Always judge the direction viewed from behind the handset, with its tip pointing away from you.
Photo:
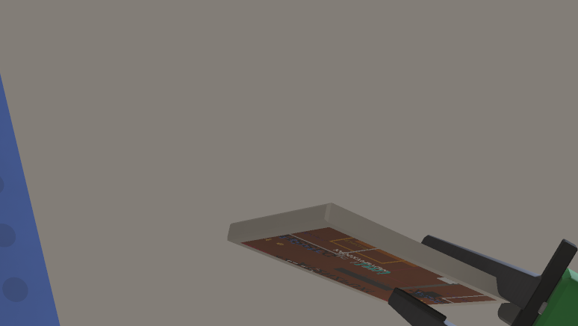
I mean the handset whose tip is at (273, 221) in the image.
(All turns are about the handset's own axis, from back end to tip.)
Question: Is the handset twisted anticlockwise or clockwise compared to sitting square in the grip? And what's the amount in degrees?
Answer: Clockwise, 31°

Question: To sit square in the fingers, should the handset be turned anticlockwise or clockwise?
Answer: Anticlockwise
